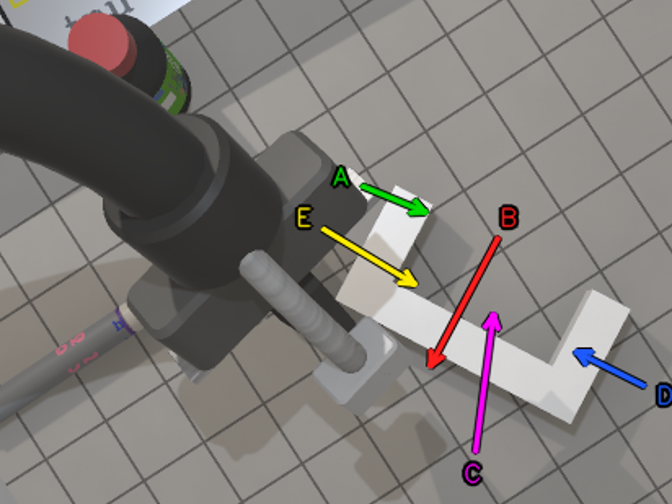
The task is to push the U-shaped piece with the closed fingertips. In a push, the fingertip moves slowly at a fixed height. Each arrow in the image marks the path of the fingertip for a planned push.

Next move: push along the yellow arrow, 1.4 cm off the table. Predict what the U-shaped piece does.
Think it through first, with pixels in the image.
The push goes from (323, 229) to (414, 283).
In the image, it goes mostly right.
The center of mass is at (473, 320).
The push's line passes through the center of mass.
Pushing right, through the center of mass, slides it with almost no turn.
Answer: It slides along with almost no turn.
